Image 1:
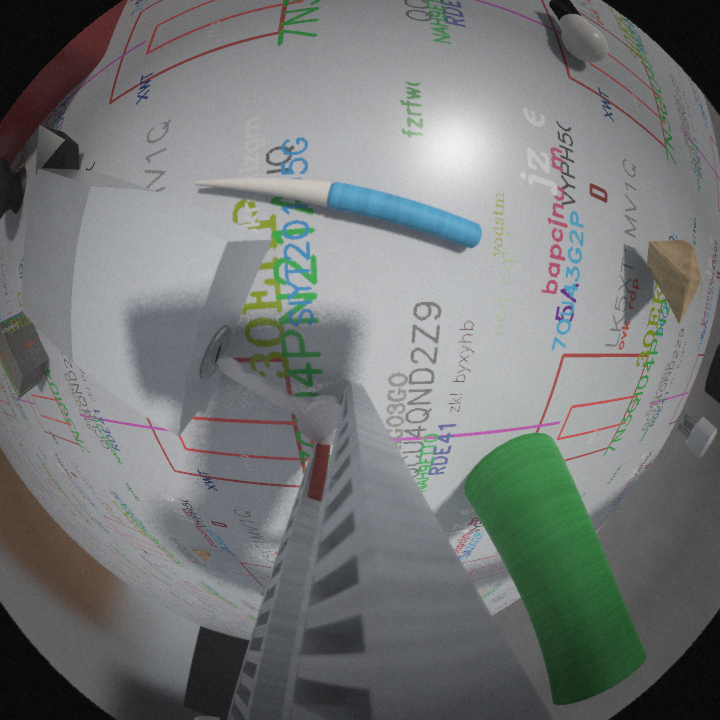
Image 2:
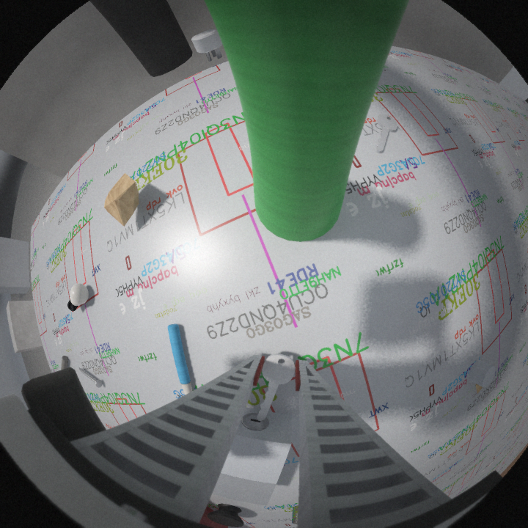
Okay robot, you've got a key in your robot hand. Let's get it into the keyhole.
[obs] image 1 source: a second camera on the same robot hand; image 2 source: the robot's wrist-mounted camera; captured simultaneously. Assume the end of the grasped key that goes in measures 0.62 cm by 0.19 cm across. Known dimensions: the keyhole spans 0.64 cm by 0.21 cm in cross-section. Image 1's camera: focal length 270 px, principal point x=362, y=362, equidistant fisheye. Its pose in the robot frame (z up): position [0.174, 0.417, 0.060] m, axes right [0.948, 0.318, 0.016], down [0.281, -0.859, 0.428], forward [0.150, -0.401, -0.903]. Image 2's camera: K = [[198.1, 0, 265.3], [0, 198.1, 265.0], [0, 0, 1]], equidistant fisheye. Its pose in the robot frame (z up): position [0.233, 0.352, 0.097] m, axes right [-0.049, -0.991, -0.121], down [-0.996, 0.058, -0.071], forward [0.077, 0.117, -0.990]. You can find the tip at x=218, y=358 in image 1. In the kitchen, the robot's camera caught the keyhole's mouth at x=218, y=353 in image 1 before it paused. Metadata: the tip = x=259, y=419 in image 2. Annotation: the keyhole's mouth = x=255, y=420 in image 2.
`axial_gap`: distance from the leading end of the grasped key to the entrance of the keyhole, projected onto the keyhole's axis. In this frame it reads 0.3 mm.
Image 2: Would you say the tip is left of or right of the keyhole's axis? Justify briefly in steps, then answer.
Tip at x=259, y=419, keyhole at x=255, y=420
Gap along the axis ≈ 0.3 mm
Pushed straight in, it lands at x=259, y=420
Its miss has a component of 3.7 px right
Scale that way ≈ 1.56 px/mm
Offset = 3.7 / 1.56 = 2.4 mm
Final answer: Right

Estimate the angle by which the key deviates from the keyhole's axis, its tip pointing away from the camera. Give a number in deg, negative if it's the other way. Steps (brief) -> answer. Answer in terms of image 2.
If it were straight, the key would be seen about 49° from end-on
It's seen about 53° from end-on
Its rear end leans 53 - 49 = 4° away from the camera, so its tip points toward the camera
Final answer: -4

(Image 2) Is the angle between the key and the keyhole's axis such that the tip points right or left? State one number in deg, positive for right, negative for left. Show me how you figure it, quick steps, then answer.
Tip at x=259, y=419
30 mm back along its center line: x=273, y=383
If it were straight, that would be at x=265, y=383
The difference has a component of 7.4 px right
At about 1.69 px/mm, that's 7.4 / 1.69 = 4.4 mm
Its rear end leans asin(4.4 / 30) = 8° that way, so its tip points left
Final answer: -8
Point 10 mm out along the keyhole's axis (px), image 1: x=246, y=368
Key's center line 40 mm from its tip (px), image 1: x=325, y=420
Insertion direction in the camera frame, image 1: [-0.87, -0.44, -0.22]
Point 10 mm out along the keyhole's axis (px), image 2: x=257, y=409
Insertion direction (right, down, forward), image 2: [-0.14, 0.99, -0.05]
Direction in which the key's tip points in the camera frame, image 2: [-0.29, 0.95, -0.10]
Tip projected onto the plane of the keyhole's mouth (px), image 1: x=217, y=358
